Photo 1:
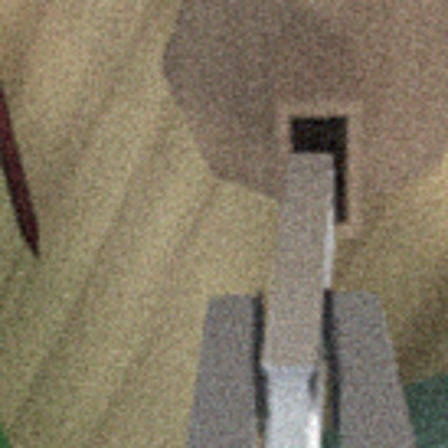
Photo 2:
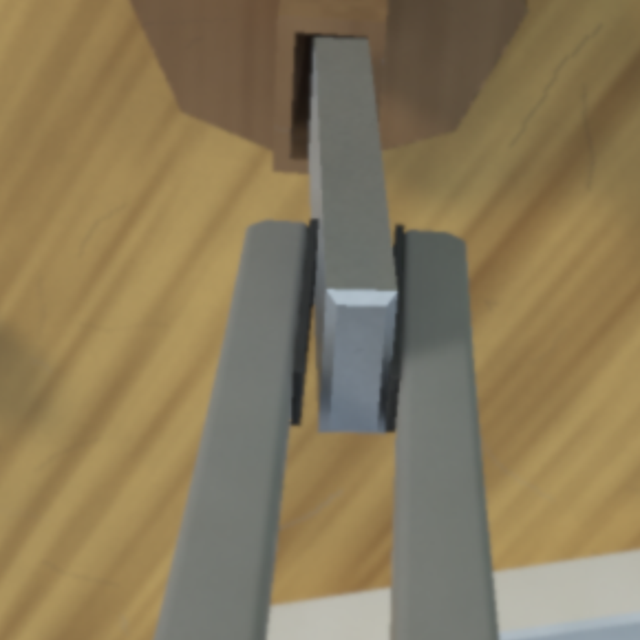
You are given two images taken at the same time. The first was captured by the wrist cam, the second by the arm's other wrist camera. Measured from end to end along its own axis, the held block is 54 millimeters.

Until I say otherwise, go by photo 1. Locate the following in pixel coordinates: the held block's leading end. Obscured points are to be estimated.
(312, 197)
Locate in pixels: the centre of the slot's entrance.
(319, 171)
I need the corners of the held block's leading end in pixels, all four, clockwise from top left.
(296, 157), (326, 157), (326, 237), (298, 237)
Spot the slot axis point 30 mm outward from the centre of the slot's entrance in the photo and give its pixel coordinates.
(327, 259)
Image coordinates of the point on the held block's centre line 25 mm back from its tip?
(303, 288)
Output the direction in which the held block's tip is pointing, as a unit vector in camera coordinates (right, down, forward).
[0.04, -0.36, 0.93]
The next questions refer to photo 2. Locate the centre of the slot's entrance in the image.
(327, 99)
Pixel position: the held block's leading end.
(337, 95)
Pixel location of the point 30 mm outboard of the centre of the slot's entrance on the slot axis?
(311, 249)
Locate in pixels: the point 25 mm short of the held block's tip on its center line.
(345, 202)
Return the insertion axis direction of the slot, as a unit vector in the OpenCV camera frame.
[0.05, -0.55, 0.83]
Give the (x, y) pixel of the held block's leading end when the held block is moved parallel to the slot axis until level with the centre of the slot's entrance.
(339, 79)
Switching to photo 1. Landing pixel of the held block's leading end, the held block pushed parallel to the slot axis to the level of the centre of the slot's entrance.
(311, 188)
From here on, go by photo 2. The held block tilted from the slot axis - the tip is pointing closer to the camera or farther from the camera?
Farther
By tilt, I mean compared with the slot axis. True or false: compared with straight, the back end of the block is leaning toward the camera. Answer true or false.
true
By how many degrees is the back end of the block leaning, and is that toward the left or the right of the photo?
4°, toward the right.
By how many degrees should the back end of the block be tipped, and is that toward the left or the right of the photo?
4°, toward the left.
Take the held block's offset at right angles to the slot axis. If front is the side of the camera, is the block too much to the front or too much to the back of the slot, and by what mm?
Too much to the front, 3 mm.
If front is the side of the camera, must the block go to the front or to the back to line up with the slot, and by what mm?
To the back, 3 mm.
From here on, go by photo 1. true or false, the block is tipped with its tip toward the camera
true
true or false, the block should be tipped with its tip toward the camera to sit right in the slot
false
